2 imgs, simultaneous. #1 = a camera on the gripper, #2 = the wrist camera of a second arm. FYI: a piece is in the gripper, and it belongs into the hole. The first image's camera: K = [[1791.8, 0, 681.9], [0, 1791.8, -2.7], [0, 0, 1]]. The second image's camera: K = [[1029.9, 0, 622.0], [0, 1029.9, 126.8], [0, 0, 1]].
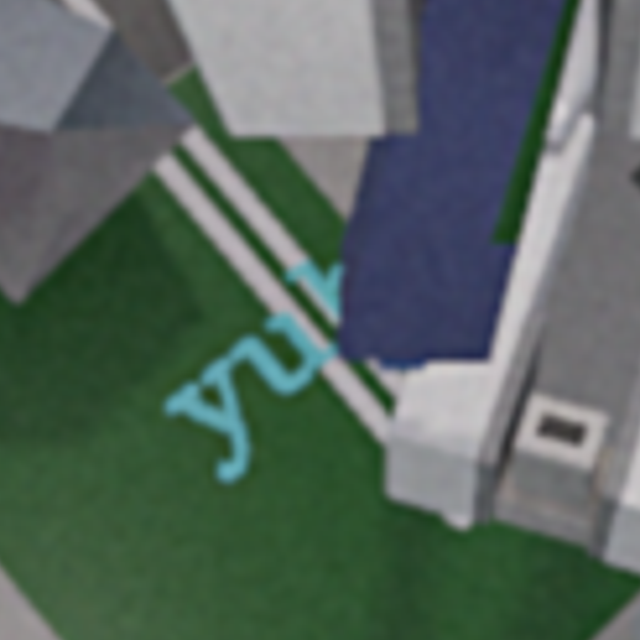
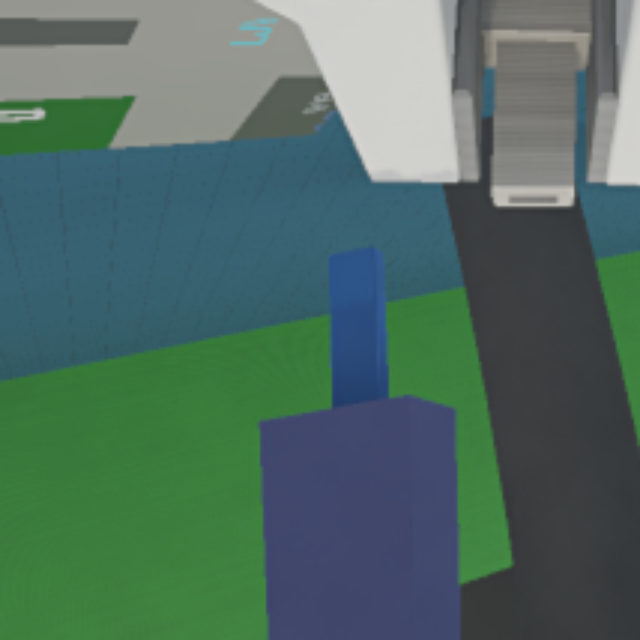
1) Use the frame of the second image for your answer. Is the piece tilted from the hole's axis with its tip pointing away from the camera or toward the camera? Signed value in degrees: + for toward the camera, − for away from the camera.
-3
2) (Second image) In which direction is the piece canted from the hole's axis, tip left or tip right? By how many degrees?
6 deg left
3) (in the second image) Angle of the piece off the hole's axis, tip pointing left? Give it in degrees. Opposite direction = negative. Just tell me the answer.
6
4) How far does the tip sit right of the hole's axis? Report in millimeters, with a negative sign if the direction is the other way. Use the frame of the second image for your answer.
-15.9
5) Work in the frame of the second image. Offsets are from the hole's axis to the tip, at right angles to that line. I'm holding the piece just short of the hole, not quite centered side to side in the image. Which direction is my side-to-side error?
Leftward.
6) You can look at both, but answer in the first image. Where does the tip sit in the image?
(401, 360)
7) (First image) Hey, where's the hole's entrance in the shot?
(561, 430)
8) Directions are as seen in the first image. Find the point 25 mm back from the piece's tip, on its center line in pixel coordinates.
(427, 258)
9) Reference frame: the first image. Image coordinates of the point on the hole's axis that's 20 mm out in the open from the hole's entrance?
(570, 362)
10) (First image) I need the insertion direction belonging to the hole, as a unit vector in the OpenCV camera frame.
[-0.09, 0.50, 0.86]
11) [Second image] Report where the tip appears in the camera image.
(356, 253)
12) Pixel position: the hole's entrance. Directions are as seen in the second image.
(533, 199)
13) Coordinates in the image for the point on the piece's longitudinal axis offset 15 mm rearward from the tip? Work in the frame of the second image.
(361, 422)
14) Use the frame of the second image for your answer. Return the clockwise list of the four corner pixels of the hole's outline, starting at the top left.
(507, 195), (558, 196), (557, 203), (508, 203)
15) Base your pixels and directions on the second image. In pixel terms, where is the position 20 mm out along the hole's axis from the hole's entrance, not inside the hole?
(529, 418)
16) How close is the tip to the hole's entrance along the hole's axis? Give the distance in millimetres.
5.5 mm
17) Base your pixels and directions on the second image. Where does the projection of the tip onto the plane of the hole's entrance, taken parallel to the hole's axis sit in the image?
(360, 196)
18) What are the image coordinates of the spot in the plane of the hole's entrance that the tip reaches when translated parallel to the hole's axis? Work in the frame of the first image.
(403, 378)
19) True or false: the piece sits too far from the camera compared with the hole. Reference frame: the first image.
True
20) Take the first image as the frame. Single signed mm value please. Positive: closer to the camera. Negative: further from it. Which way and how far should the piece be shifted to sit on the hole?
5.4
